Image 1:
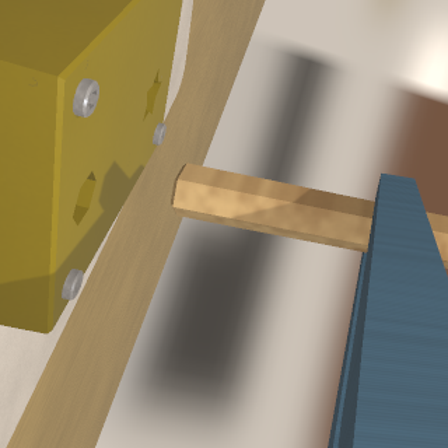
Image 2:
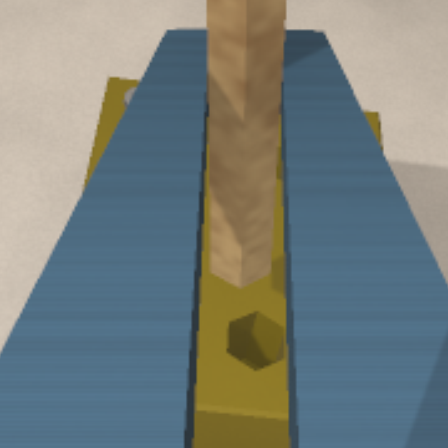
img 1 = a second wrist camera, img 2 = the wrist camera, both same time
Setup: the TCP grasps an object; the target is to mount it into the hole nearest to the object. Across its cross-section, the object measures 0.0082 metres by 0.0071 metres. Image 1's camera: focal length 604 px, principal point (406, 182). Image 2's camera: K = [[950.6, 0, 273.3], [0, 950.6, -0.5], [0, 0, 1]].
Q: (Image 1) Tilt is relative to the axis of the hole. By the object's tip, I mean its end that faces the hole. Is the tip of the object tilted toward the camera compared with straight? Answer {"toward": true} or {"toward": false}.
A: {"toward": false}

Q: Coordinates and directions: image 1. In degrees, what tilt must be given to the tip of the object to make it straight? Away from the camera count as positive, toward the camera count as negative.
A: -8°

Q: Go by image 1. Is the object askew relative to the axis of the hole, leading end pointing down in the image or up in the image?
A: Down

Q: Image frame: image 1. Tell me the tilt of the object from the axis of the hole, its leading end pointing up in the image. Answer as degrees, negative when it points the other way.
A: -3
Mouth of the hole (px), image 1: (84, 198)
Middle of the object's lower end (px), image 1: (178, 188)
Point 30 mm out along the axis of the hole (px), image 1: (288, 248)
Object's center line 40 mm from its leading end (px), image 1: (437, 240)
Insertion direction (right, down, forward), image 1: [-0.94, -0.27, -0.23]
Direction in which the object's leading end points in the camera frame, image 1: [-0.97, -0.20, -0.10]
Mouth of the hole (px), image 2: (256, 340)
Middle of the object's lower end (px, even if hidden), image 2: (240, 260)
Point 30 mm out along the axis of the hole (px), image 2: (300, 183)
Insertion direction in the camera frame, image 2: [-0.17, 0.78, 0.61]
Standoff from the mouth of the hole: 12 mm
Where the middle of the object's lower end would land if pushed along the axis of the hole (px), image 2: (227, 317)
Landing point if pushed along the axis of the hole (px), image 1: (94, 166)

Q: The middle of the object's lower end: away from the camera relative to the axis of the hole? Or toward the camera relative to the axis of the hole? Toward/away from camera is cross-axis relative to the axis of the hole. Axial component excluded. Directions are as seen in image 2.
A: Away

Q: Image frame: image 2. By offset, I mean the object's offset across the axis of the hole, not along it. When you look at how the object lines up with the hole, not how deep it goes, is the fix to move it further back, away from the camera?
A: No
